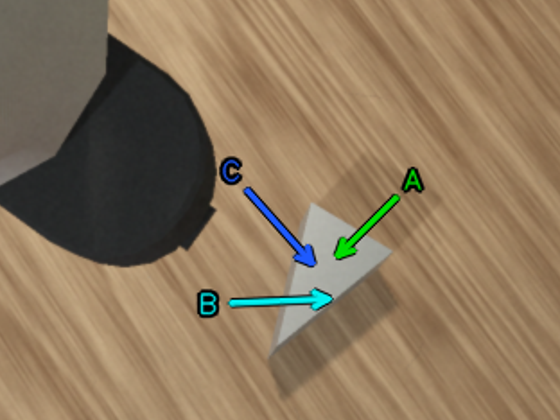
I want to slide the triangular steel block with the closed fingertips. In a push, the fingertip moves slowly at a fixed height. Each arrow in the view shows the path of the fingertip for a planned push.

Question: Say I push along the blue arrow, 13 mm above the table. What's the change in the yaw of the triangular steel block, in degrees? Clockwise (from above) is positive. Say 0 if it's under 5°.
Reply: 15
